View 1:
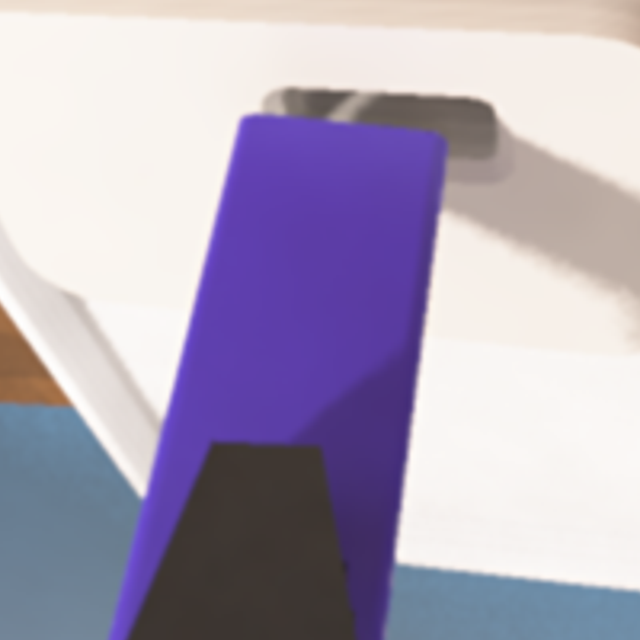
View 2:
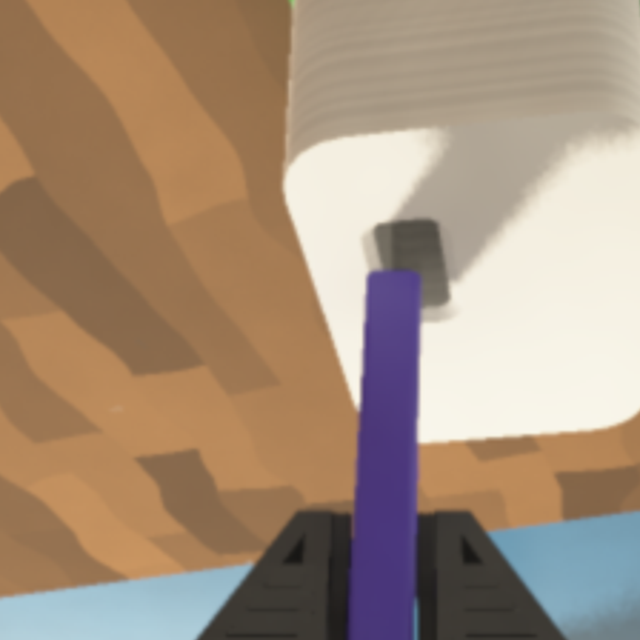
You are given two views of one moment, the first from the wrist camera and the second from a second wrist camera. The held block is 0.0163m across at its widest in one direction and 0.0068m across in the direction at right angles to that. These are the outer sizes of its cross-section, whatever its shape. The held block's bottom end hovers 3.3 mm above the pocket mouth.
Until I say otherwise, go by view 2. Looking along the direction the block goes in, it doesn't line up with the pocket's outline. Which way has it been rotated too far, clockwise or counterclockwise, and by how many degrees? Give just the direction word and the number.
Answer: clockwise 8.4
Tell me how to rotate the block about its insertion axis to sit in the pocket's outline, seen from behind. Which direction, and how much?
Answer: Counterclockwise, 8.4 degrees
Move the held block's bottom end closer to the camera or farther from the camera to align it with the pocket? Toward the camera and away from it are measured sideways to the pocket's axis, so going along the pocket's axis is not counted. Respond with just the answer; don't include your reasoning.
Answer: Closer
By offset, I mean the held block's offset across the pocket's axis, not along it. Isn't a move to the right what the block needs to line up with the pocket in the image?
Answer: Yes
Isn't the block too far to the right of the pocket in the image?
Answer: No
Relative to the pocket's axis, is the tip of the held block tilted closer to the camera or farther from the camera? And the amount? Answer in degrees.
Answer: Farther, 3.5 degrees
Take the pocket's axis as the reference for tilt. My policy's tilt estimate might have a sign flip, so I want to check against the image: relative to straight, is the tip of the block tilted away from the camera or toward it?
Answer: The tip is tilted away from the camera.
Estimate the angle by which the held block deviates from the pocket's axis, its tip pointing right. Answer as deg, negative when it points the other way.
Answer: 1.5
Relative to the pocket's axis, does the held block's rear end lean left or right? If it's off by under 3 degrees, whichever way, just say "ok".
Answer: ok
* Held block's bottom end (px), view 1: [343, 143]
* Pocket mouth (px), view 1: [386, 136]
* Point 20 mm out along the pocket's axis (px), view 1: [335, 346]
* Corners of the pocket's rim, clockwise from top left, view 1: [273, 97], [491, 110], [499, 175], [290, 160]
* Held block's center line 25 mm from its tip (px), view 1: [290, 422]
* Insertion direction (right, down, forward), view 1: [0.26, -0.76, 0.60]
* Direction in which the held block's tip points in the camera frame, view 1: [0.20, -0.75, 0.63]
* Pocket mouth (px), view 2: [413, 274]
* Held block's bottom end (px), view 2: [394, 310]
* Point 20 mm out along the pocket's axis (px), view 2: [414, 410]
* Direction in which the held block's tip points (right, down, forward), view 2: [0.02, -0.87, 0.49]
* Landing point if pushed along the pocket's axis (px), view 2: [394, 289]
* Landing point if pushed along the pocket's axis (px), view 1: [351, 111]
